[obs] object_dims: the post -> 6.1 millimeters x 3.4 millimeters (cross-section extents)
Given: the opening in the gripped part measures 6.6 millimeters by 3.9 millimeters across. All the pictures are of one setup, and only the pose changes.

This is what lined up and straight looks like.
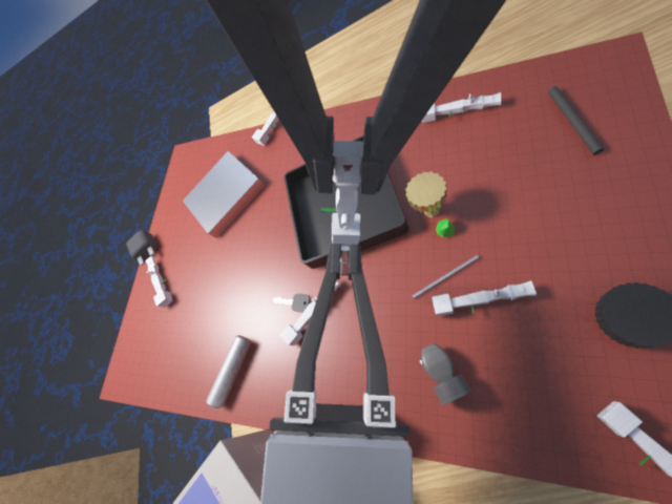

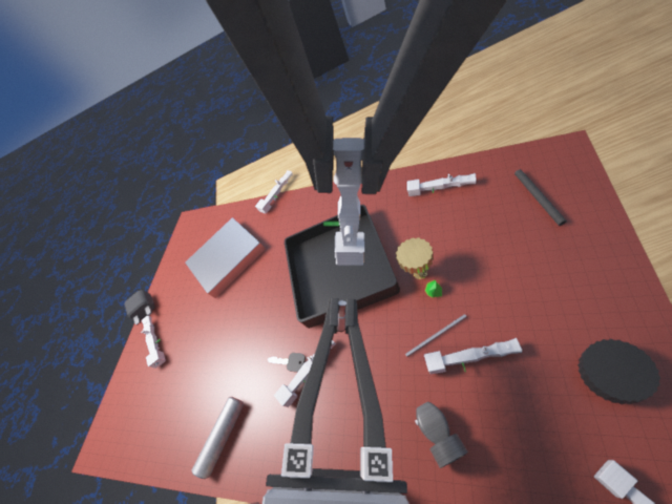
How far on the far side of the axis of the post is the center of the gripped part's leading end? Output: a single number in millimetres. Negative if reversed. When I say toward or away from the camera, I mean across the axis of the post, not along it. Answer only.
4.8
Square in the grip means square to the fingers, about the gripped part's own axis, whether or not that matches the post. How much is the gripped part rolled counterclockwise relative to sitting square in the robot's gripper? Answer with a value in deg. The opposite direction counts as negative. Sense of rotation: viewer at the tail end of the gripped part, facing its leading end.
0.5
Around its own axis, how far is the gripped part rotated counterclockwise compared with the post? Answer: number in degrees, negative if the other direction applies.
0.4
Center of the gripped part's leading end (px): (349, 255)
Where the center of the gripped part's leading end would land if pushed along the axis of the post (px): (345, 297)

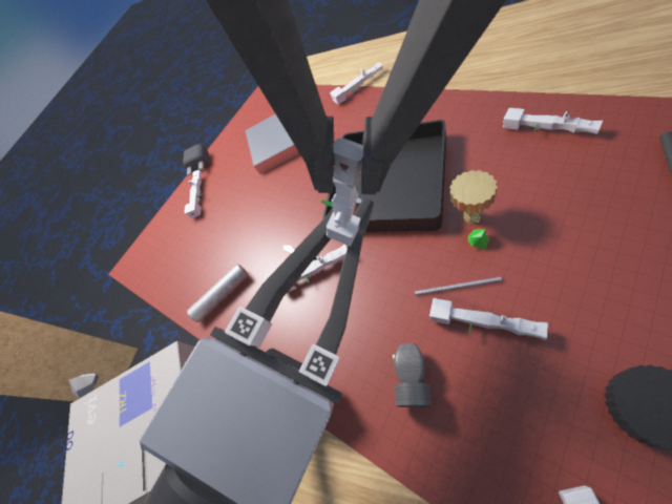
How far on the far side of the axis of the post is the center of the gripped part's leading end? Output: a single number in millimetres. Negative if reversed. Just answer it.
-25.3
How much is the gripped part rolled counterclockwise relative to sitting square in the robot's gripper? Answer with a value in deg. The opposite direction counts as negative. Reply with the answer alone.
-21.8
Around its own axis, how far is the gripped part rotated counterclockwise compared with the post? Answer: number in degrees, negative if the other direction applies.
1.9
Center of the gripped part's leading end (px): (342, 232)
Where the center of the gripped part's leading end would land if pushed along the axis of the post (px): (342, 233)

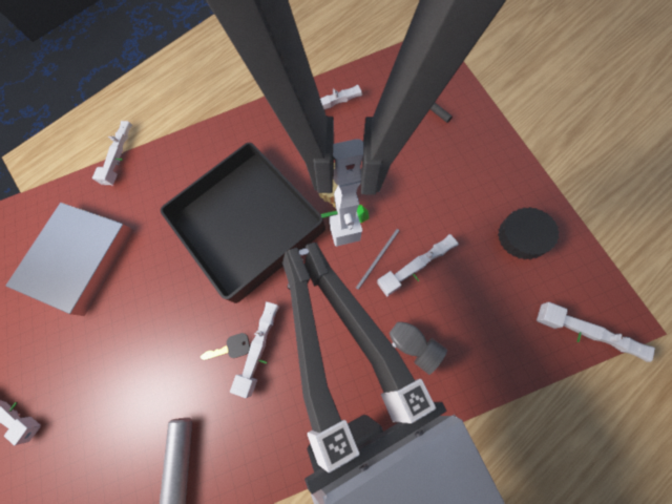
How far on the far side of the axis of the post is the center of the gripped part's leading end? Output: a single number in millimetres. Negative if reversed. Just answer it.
19.7
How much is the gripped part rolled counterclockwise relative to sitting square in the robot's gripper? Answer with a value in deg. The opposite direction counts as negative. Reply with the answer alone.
15.9
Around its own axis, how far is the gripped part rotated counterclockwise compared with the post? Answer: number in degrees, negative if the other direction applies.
-10.3
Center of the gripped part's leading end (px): (345, 233)
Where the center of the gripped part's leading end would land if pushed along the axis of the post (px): (342, 239)

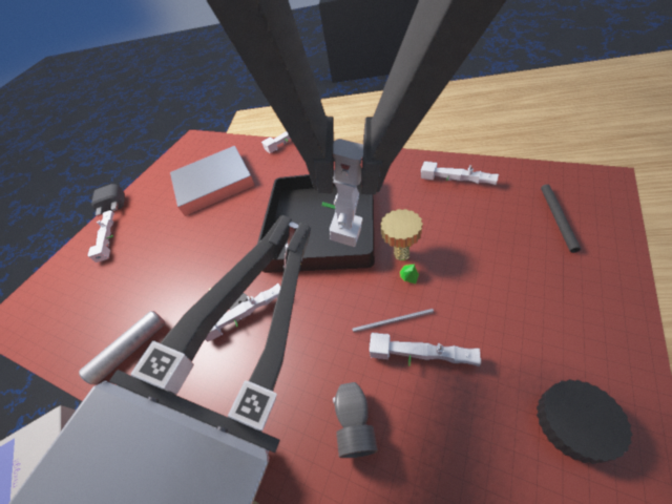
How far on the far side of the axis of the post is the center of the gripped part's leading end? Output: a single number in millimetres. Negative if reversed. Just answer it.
-1.5
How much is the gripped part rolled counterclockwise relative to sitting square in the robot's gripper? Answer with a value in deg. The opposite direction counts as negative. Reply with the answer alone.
-15.6
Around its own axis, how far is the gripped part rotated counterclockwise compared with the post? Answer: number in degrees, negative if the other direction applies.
2.8
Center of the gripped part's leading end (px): (345, 233)
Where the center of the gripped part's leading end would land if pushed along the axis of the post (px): (343, 238)

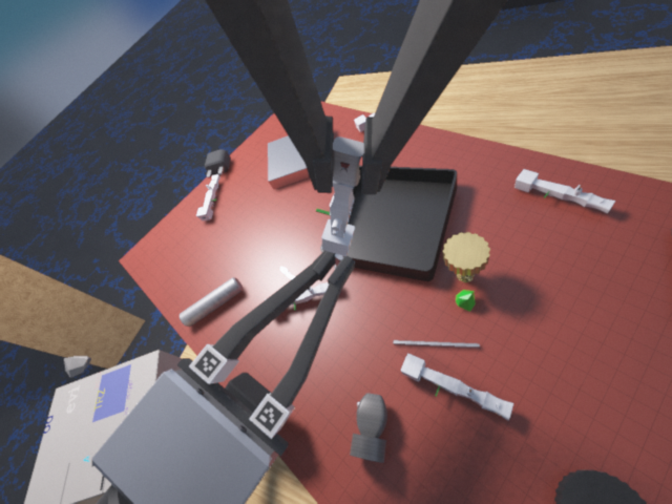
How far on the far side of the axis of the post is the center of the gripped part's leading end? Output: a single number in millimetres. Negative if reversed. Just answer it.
1.3
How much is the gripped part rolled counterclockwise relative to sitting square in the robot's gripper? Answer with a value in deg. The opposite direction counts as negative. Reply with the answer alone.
-14.4
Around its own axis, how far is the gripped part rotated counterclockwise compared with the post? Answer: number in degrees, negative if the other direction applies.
19.0
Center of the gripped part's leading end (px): (336, 243)
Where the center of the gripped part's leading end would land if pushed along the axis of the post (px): (337, 254)

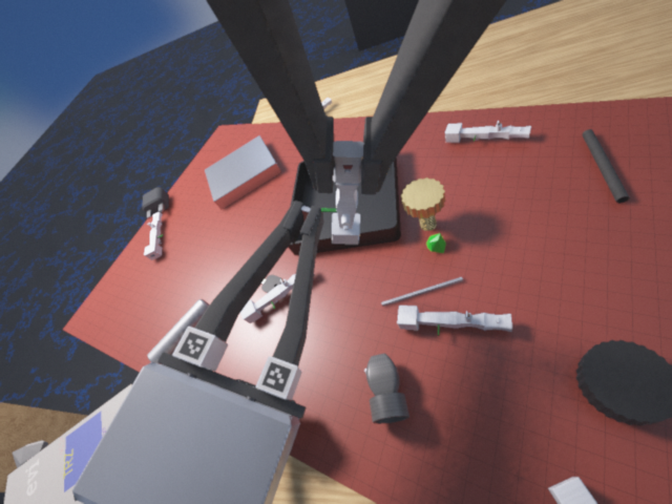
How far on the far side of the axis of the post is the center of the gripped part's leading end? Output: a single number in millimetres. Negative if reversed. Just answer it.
-22.6
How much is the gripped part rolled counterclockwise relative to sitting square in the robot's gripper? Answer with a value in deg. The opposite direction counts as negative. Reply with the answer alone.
0.0
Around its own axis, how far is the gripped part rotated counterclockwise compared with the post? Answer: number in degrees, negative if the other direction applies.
16.5
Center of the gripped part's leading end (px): (345, 233)
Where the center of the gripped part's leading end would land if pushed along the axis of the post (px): (345, 235)

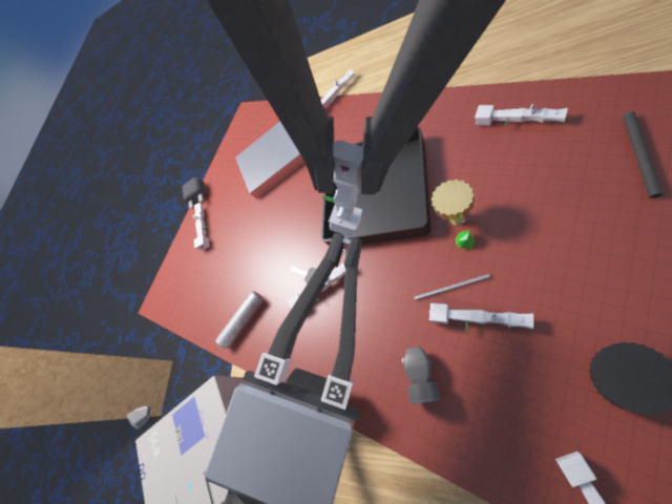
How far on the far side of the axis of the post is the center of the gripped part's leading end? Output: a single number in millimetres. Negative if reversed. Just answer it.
-1.2
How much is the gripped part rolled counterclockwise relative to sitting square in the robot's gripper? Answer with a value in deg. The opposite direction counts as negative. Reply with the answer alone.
-17.1
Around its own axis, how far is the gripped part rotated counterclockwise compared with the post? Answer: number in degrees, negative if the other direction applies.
-2.1
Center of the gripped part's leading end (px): (345, 223)
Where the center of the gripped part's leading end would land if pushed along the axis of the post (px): (348, 241)
